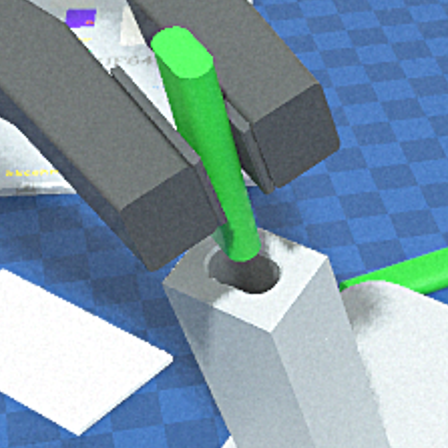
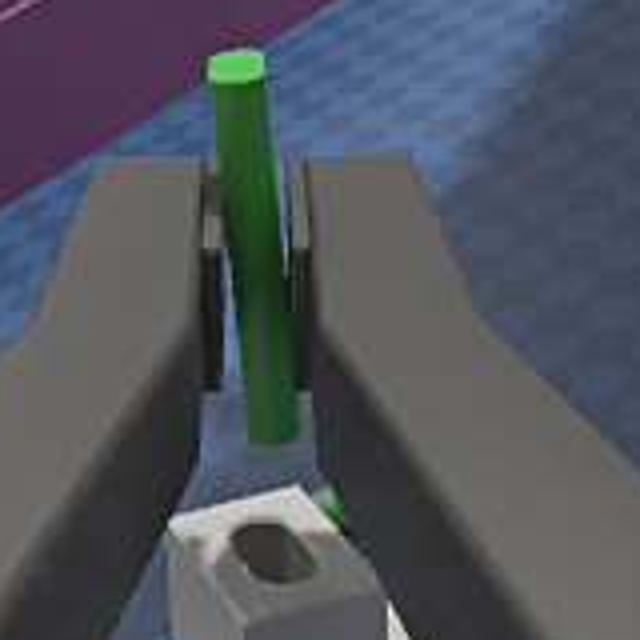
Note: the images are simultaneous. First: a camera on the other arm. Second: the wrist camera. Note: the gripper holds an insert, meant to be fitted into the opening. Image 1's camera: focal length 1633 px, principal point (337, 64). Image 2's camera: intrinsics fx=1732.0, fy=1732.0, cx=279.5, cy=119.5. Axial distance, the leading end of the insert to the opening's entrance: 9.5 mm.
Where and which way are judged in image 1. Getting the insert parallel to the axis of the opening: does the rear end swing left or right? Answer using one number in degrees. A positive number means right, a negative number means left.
-4
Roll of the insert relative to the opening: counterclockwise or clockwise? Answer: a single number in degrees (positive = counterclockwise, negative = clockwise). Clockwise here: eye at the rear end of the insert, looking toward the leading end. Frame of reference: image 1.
-23
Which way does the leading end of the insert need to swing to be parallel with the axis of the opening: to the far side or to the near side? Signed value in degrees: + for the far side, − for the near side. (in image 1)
0
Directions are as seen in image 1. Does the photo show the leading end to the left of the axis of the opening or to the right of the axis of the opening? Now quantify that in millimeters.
0.3 mm right
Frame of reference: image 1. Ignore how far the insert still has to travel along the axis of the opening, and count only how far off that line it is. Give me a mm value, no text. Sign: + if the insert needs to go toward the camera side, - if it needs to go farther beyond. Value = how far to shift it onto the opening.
-3.0
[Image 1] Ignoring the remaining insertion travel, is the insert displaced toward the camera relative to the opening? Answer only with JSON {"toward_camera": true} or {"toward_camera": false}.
{"toward_camera": true}
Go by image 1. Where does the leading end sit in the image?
(233, 235)
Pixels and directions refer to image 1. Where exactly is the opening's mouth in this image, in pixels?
(243, 267)
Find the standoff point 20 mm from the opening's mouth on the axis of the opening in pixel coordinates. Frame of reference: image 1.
(200, 158)
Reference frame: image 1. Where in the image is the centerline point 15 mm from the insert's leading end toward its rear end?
(208, 145)
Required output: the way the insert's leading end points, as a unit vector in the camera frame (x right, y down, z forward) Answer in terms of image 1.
[0.13, 0.71, 0.69]
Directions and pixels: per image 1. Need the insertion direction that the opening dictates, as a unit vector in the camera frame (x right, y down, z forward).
[0.19, 0.68, 0.70]
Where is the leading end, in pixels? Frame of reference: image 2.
(274, 420)
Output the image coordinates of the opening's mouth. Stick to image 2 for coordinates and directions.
(272, 547)
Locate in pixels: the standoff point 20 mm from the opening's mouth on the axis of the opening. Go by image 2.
(264, 314)
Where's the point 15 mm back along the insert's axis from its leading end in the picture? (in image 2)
(255, 242)
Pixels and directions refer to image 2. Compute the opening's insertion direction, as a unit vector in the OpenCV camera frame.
[0.03, 0.95, 0.31]
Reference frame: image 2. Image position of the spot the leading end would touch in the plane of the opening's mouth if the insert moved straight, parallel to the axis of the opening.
(278, 527)
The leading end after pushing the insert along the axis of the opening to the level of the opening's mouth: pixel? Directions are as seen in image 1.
(252, 285)
